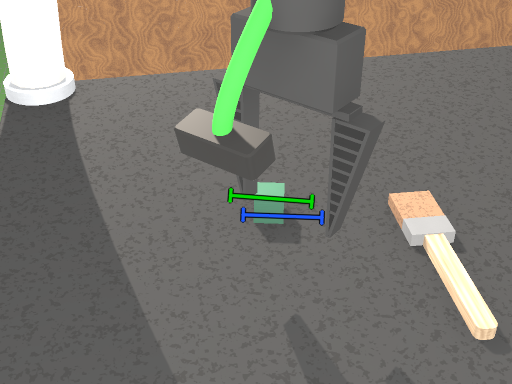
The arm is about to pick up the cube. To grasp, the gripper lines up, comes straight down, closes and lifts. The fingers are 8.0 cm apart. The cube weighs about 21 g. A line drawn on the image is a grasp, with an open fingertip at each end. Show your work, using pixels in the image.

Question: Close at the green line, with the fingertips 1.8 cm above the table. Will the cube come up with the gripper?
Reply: Open fingertips: (230, 195) and (311, 201)
Way in: clear.
The fingers overlap it by 1.1 cm from their tips.
Width at the pads: 2.9 cm
Once gripped, the pads press on it head-on.
Weight: about 21 g
Center of mass: (269, 202), 0.2 cm horizontally from the middle of where it's gripped
The pads can hold that.
Answer: Yes.
